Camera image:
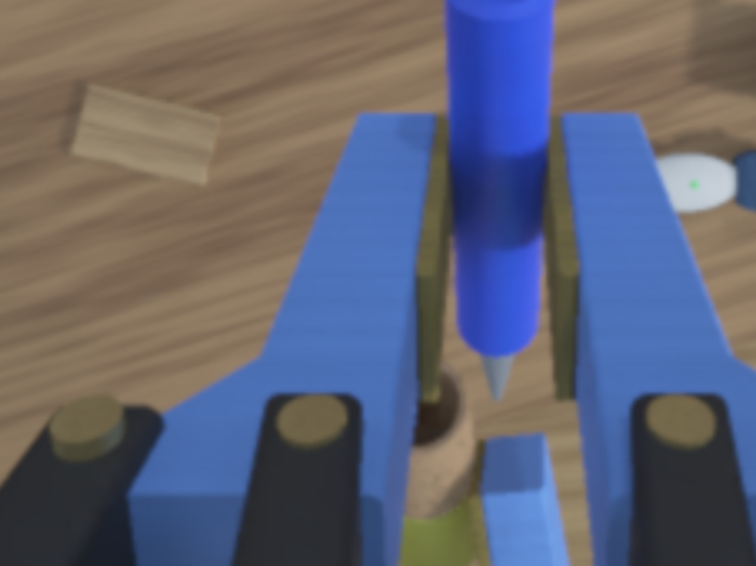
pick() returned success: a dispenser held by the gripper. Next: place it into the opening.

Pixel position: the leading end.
(496, 396)
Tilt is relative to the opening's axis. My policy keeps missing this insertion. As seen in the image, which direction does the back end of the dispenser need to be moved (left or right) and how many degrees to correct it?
Left, 2 degrees
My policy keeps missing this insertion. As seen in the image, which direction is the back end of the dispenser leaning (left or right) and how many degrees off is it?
Right, 2 degrees
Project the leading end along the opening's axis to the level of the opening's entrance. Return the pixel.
(497, 402)
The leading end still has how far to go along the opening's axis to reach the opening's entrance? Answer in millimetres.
1.7 mm
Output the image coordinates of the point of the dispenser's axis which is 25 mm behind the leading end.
(497, 296)
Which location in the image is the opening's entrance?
(415, 404)
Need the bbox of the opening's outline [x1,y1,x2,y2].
[371, 363, 460, 448]
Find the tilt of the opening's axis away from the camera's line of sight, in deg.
29°
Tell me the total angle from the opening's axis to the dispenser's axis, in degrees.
2°
